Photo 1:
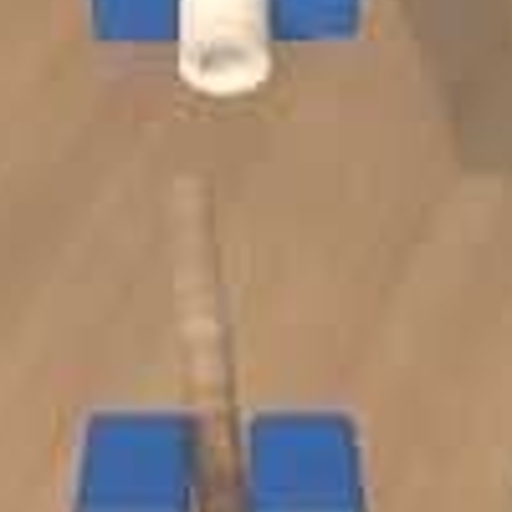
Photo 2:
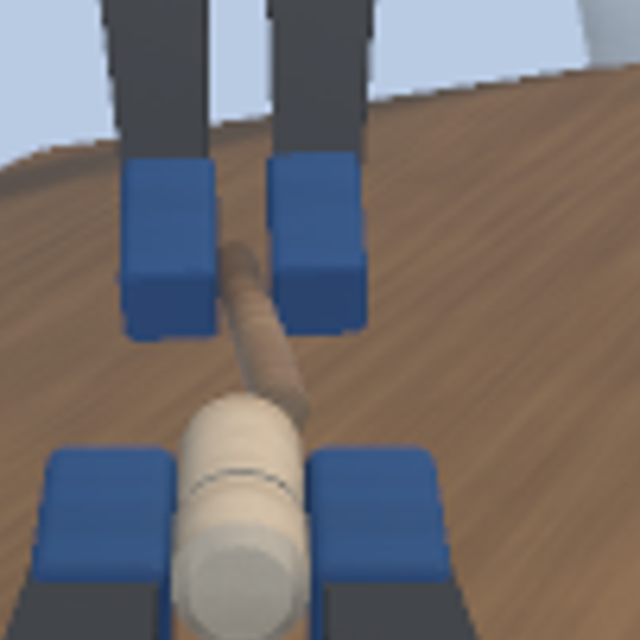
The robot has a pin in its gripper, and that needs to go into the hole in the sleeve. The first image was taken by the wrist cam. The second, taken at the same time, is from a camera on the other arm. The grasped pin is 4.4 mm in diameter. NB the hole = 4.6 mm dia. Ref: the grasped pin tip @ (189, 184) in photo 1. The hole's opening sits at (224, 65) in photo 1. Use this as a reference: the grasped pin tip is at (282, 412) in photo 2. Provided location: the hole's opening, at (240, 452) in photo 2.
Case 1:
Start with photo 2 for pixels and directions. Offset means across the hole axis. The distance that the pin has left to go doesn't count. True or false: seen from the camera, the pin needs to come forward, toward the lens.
True
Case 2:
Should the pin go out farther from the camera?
No
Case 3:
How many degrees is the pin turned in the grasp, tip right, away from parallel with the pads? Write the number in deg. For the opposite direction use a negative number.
6
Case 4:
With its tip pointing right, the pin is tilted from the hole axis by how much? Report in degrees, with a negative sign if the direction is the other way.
5
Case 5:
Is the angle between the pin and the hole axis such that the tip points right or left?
Right
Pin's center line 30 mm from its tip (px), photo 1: (218, 469)
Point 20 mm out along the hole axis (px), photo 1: (223, 236)
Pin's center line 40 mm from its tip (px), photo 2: (236, 270)
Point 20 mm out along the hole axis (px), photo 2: (240, 362)
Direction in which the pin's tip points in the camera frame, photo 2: [0.09, 0.30, -0.95]
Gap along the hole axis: 12.9 mm
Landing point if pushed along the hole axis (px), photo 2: (286, 474)
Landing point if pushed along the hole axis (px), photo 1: (191, 77)
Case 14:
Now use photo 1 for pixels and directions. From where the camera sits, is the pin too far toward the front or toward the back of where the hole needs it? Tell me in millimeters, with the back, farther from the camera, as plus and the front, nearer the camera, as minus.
+1.8 mm
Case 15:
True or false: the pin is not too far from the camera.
False
